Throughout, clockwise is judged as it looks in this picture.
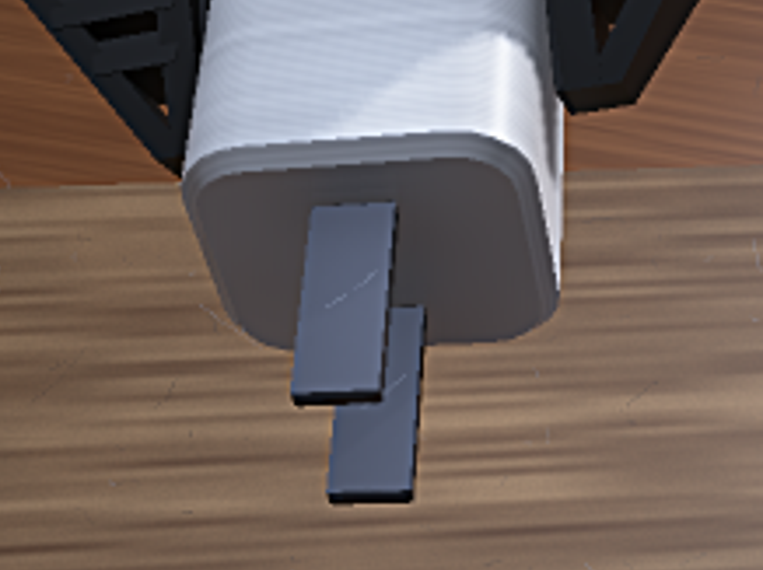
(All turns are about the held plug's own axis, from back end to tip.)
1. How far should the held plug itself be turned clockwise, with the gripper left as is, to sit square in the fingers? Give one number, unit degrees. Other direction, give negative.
-6

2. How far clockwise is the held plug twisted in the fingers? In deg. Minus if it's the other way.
6

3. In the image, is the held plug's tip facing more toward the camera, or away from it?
Toward
